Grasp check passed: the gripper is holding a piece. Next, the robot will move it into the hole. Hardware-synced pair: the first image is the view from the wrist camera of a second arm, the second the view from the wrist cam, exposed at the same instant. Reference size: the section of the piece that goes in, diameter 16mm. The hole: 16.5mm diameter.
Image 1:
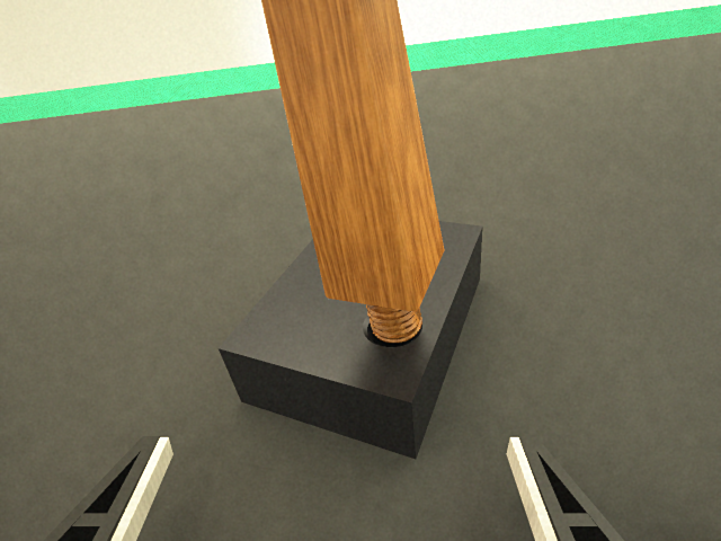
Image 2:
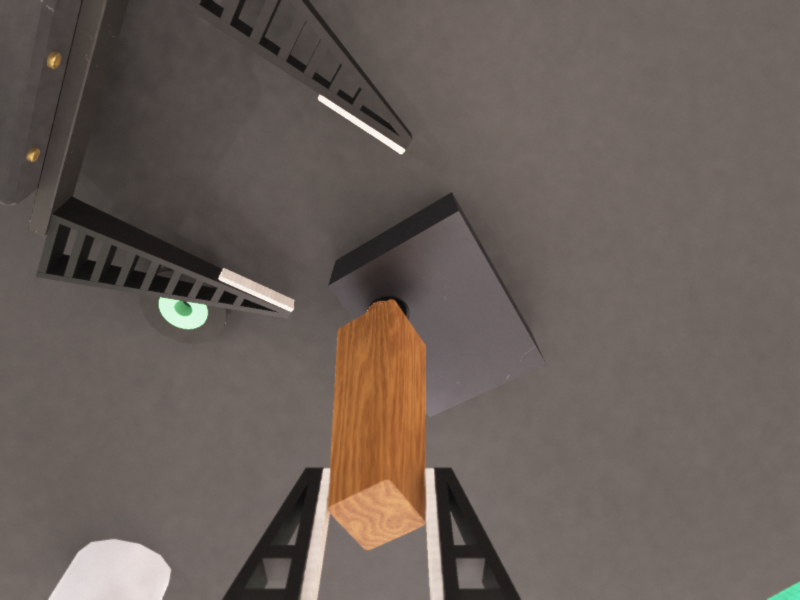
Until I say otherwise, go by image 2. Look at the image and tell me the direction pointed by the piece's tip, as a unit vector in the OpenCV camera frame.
[-0.02, -0.41, 0.91]
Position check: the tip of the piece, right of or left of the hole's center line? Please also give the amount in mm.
left, 2.6 mm
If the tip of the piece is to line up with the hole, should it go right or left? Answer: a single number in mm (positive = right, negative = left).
2.6
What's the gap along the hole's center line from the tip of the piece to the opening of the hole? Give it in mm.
2.0 mm
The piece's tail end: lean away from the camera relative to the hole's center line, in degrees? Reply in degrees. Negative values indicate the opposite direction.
-4.6
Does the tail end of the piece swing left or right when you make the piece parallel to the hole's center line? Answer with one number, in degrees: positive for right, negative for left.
-0.9
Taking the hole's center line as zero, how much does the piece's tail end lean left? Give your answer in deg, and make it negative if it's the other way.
-0.9
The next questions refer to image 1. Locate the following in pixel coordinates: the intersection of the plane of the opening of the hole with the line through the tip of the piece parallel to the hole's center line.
[397, 329]
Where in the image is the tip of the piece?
[396, 325]
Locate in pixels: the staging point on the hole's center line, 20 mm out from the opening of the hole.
[387, 275]
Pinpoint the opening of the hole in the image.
[392, 325]
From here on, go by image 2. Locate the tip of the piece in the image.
[383, 315]
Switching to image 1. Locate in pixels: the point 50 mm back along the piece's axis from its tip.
[368, 183]
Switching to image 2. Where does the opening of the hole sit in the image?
[388, 313]
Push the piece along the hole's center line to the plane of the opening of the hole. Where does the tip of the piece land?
[383, 313]
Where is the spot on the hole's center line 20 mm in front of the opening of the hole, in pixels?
[387, 338]
